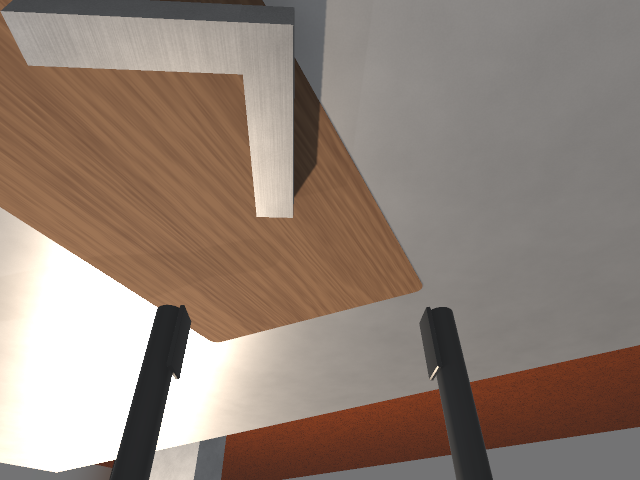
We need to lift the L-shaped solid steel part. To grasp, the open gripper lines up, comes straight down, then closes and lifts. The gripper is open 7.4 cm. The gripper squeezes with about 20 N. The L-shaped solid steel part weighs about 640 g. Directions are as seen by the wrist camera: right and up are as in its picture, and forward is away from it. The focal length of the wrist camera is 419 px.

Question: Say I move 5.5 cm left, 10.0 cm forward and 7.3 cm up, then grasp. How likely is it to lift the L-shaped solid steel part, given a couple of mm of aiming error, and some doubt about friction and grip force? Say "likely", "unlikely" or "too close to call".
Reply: unlikely

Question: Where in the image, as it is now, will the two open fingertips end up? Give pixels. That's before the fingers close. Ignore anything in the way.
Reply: [146, 148] and [280, 151]

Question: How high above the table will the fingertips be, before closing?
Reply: 0.7 cm

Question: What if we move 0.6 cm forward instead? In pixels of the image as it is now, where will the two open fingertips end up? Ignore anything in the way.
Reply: [194, 309] and [417, 311]

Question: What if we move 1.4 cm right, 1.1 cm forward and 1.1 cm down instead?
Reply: [241, 339] and [456, 340]

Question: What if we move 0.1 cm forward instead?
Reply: [188, 312] and [420, 314]

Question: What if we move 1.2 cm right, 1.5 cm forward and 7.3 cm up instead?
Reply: [235, 95] and [445, 100]

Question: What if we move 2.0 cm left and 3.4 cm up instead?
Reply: [125, 203] and [361, 206]
